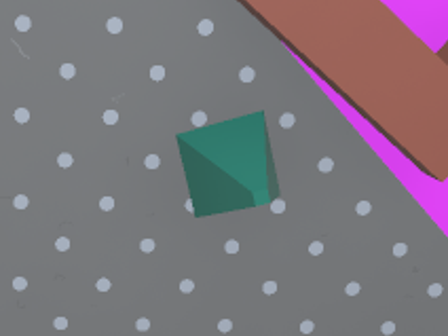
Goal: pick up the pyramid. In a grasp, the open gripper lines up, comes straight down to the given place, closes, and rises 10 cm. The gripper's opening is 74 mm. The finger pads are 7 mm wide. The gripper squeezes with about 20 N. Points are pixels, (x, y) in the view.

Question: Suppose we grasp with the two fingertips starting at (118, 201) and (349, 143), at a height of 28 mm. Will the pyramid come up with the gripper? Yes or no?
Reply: Yes
